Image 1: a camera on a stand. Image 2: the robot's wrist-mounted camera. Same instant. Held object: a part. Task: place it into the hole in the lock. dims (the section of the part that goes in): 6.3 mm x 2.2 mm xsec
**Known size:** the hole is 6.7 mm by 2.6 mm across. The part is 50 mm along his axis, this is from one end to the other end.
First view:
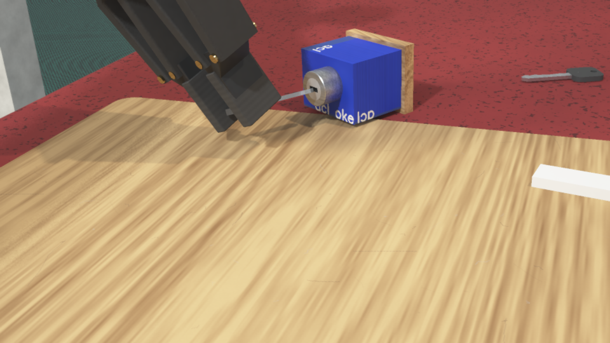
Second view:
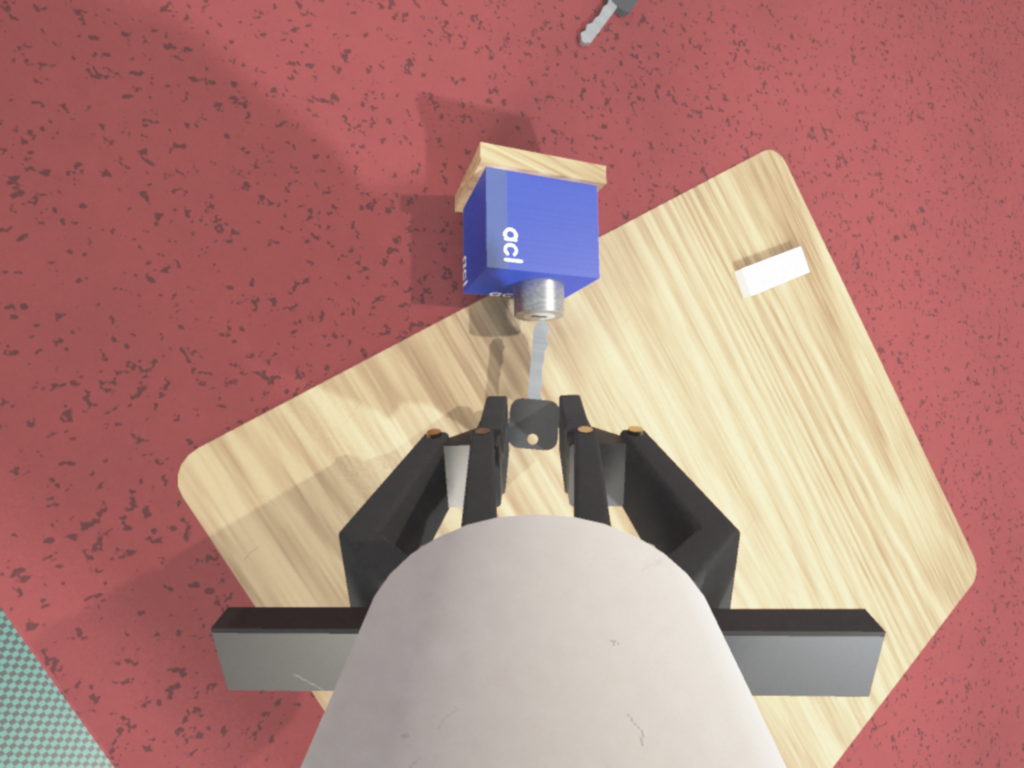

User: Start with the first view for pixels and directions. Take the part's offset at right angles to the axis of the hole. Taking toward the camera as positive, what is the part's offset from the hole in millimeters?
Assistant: 1.2 mm

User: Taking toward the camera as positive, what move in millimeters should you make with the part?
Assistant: -1.2 mm

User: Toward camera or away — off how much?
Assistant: 1.2 mm toward the camera.

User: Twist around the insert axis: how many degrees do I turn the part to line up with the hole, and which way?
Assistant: 22°, clockwise

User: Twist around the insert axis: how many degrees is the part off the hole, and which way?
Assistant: 22°, counterclockwise

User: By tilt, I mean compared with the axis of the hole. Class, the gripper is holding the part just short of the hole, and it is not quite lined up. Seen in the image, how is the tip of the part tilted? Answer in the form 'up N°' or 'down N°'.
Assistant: down 2°

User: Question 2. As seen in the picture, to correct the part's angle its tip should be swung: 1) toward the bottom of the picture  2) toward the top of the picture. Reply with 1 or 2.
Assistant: 2

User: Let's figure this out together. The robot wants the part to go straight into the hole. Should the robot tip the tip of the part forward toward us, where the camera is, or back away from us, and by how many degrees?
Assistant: Back away from us, 6 degrees.

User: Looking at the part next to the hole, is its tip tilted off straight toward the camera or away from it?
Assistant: Its tip is tilted off toward the camera.

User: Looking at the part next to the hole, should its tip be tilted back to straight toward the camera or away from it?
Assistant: Its tip should be tilted back away from the camera.
